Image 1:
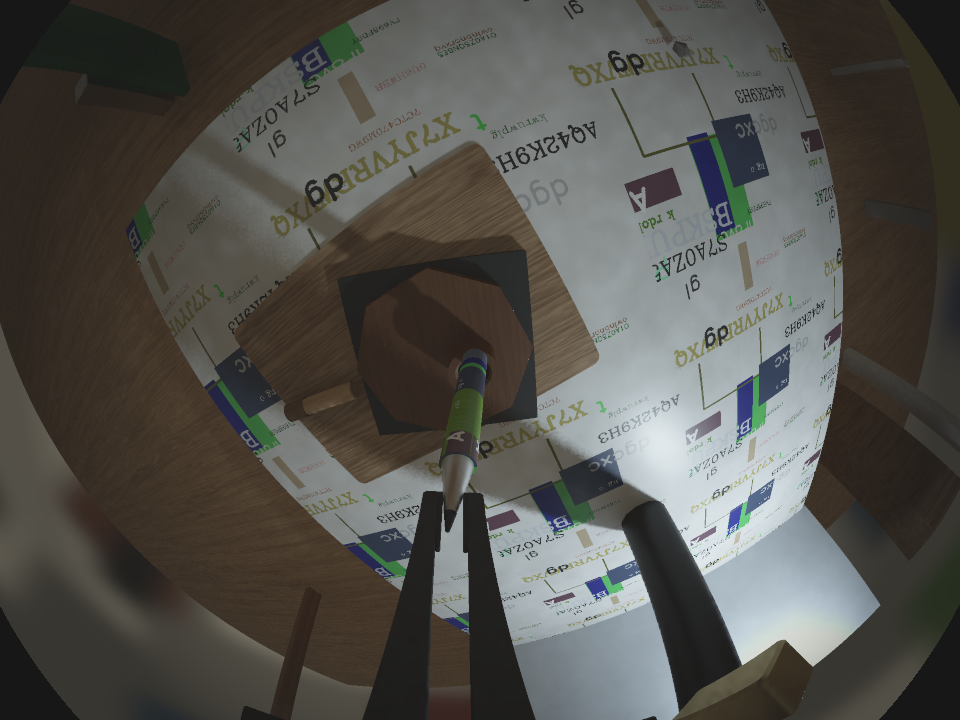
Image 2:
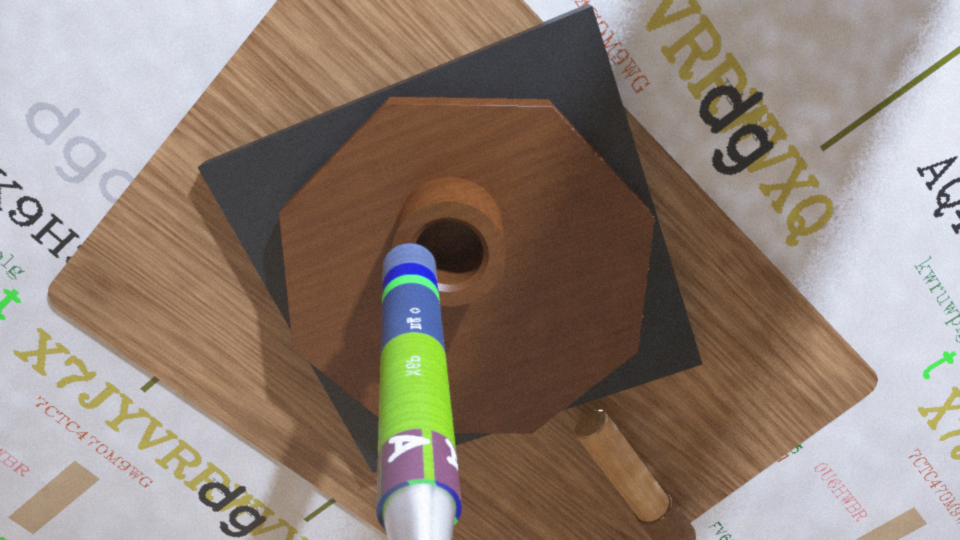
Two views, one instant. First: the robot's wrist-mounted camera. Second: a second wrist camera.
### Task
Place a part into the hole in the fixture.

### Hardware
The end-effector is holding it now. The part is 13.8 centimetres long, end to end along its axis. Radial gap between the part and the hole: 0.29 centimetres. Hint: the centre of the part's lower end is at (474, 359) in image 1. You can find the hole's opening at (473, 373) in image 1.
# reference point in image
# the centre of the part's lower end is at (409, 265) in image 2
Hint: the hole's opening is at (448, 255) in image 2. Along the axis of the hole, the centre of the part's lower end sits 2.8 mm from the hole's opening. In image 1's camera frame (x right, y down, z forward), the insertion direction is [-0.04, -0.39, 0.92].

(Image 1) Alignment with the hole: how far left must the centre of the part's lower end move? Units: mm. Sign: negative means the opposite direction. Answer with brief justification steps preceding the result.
Leading end at (474, 359), hole at (473, 373)
Gap along the axis ≈ 2.8 mm
Pushed straight in, it lands at (474, 357)
Its miss has a component of 2.2 px right
Scale that way ≈ 1.41 px/mm
Offset = 2.2 / 1.41 = 1.6 mm
Answer: 1.6
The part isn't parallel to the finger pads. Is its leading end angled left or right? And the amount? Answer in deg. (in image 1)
right, 5 deg
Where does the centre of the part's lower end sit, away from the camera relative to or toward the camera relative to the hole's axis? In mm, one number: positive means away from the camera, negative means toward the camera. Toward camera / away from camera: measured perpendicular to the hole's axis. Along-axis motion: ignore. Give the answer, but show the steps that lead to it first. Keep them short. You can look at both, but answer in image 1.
Image 1: leading end at (474, 359), hole at (473, 373)
Image 2: leading end at (409, 265), hole at (448, 255)
Let g be the gap along the axis, d the offset away from image 1's camera, and s the offset to the right in image 1
s ≈ 1.6 mm
In image 1 it looks -10.2 mm out along the axis: 0.44 g + 0.9 d - 0.01 s = -10.2
In image 2 it looks 4.0 mm out along the axis: 0.39 g - 0.33 d - 0.86 s = 4.0
Solving: g = 3.0 mm, d = -12.8 mm
Answer: -12.8
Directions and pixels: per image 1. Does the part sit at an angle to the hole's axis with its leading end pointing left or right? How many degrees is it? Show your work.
Leading end at (474, 359)
50 mm back along its center line: (468, 399)
If it were straight, that would be at (477, 394)
The difference has a component of 9.1 px left
At about 1.78 px/mm, that's 9.1 / 1.78 = 5.1 mm
Its back end leans asin(5.1 / 50) = 6° that way, so its leading end points right
Answer: right, 6 deg
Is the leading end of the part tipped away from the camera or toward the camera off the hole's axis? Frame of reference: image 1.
toward
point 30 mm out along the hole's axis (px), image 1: (474, 394)
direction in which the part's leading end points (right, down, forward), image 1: [0.06, -0.45, 0.89]
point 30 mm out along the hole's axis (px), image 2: (446, 296)
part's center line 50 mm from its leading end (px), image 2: (413, 356)
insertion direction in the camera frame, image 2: [-0.01, -0.41, 0.91]
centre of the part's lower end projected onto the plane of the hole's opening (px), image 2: (409, 262)
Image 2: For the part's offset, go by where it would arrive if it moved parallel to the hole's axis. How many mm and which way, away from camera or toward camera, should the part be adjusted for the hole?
4.0 mm toward the camera.
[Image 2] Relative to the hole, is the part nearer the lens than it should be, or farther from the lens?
Farther
